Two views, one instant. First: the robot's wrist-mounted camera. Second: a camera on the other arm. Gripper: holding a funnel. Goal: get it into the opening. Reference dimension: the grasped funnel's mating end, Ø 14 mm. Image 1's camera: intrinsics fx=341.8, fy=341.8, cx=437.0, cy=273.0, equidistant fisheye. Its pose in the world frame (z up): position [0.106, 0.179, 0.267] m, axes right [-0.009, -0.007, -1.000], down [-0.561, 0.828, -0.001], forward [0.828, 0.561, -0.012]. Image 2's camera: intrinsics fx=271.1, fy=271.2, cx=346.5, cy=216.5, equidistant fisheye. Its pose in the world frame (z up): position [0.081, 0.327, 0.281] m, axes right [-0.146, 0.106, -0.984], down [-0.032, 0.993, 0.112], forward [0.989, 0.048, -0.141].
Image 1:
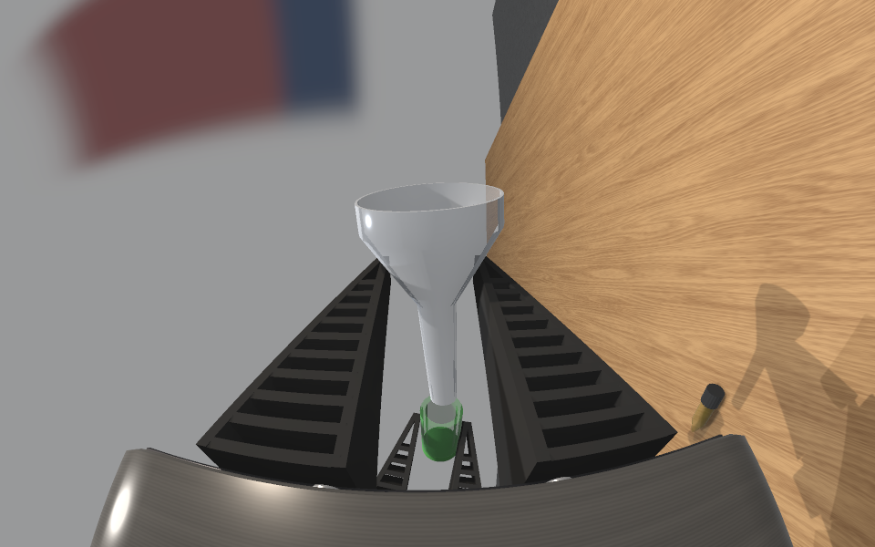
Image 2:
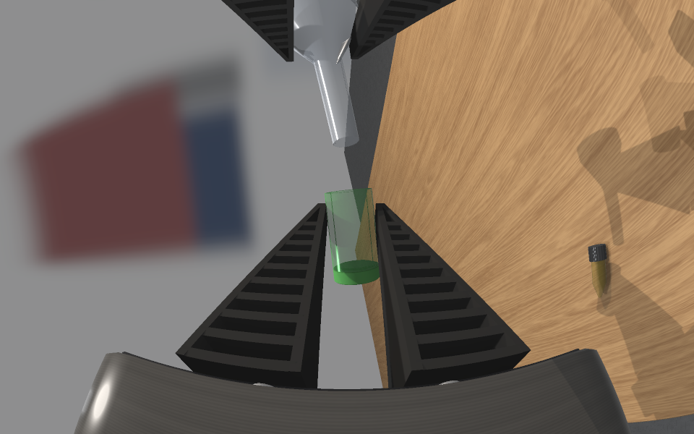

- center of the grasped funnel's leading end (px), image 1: [443, 396]
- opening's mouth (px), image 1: [441, 410]
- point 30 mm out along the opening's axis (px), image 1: [442, 371]
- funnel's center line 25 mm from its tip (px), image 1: [440, 350]
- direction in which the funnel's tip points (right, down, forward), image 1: [0.06, 0.91, 0.40]
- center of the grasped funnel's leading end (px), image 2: [346, 141]
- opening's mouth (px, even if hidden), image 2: [348, 190]
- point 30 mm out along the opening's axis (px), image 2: [341, 125]
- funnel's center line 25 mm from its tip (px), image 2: [335, 93]
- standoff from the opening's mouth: 21 mm
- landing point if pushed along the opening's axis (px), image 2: [351, 189]
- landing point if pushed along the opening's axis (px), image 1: [442, 420]

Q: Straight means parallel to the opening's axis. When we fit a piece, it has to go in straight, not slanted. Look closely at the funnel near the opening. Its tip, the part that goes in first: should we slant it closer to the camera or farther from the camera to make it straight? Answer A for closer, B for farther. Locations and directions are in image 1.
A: B

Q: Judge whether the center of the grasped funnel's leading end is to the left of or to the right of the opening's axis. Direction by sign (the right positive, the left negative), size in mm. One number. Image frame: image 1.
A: 1

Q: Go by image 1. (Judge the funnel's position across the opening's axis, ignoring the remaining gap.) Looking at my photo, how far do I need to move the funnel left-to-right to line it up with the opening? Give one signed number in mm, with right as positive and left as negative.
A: -1 mm

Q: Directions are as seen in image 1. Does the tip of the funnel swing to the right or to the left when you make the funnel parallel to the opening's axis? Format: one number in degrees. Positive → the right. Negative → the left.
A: -4.4

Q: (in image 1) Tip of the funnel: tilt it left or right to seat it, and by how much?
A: Left by 4.4°

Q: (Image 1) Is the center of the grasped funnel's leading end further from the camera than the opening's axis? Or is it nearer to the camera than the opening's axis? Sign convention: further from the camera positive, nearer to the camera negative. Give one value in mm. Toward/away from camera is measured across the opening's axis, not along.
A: -6

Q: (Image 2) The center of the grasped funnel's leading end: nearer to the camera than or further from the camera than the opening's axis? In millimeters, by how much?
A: 6 mm nearer

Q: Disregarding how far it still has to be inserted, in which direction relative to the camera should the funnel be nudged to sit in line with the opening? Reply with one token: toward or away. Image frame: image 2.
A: away

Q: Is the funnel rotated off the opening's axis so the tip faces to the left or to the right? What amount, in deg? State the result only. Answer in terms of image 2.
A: 5.6° right

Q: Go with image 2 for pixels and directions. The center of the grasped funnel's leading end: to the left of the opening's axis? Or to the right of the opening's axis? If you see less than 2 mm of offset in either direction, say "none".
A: none
